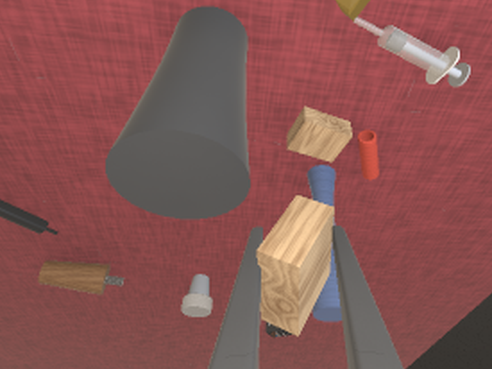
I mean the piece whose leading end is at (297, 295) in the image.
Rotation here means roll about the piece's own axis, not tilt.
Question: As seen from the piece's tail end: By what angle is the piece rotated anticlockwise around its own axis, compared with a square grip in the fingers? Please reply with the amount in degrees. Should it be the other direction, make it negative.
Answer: -27
